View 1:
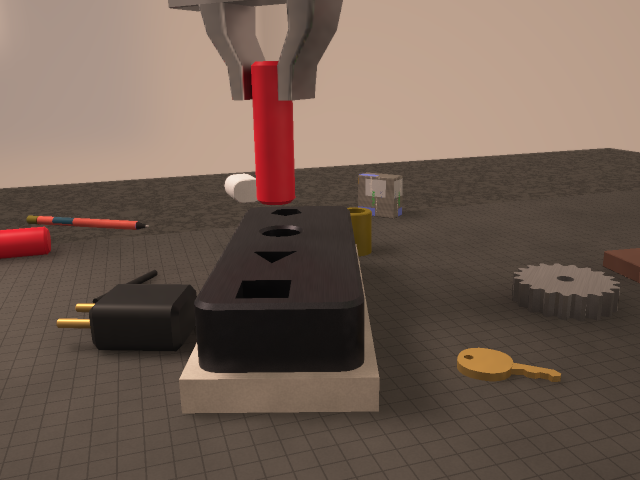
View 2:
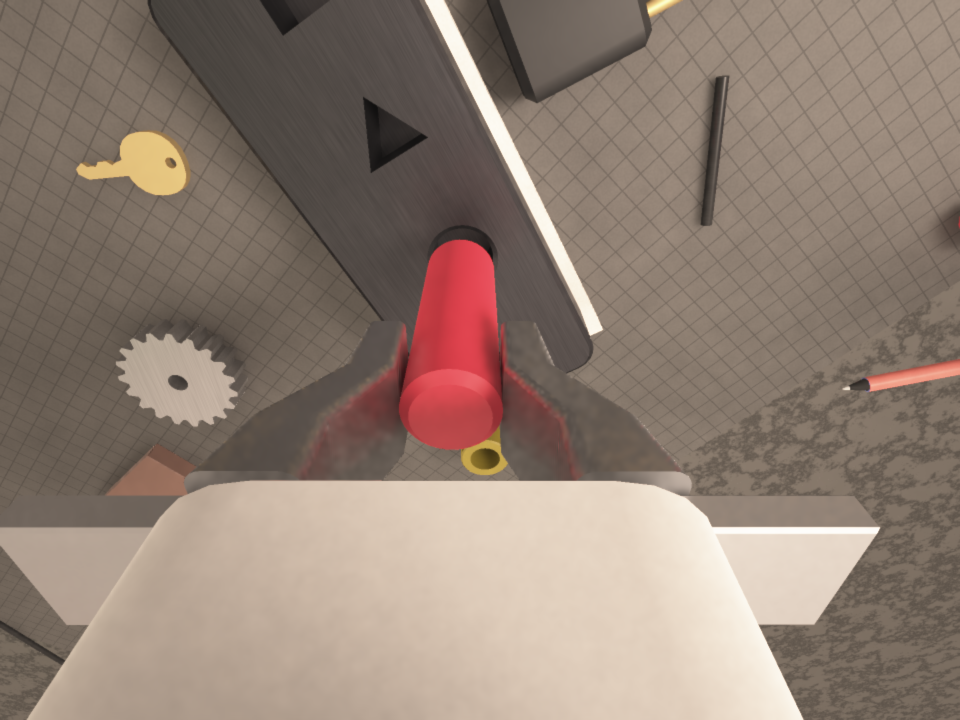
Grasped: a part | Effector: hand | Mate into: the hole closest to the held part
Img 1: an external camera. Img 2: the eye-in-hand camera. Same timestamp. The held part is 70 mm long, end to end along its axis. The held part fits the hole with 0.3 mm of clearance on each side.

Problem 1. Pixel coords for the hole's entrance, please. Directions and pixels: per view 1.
(281, 230)
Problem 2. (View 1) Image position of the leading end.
(276, 202)
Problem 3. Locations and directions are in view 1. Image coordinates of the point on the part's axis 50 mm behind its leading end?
(272, 103)
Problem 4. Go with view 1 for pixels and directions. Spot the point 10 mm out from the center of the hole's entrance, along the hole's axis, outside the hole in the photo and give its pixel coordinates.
(280, 212)
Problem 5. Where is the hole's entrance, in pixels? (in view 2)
(462, 259)
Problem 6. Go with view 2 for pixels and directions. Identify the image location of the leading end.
(461, 268)
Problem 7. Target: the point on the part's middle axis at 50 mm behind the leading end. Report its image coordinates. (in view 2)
(454, 359)
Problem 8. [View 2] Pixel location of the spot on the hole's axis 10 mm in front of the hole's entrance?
(462, 271)
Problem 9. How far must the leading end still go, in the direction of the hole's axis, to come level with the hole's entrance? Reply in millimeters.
16 mm
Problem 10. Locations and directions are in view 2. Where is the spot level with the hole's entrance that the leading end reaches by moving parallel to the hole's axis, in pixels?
(462, 249)
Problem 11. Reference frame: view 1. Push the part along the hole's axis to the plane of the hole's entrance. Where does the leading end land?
(277, 232)
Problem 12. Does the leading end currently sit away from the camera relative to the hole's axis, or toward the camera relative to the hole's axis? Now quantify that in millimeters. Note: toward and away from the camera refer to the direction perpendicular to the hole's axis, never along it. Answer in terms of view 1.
toward, 3 mm
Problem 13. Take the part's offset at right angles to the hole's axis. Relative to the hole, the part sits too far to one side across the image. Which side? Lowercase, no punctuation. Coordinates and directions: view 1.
left
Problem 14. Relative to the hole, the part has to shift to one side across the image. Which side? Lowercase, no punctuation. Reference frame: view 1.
right
